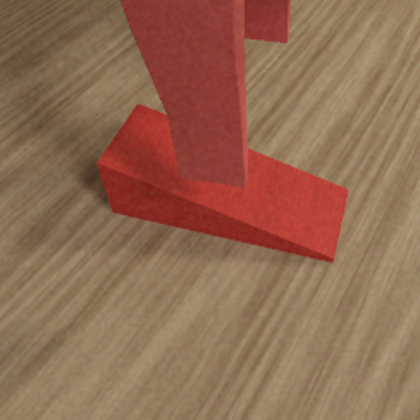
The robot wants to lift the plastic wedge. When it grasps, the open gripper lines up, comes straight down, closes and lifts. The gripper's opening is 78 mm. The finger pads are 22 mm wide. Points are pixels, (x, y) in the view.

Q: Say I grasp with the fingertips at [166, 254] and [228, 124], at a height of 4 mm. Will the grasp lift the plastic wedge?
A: Yes.
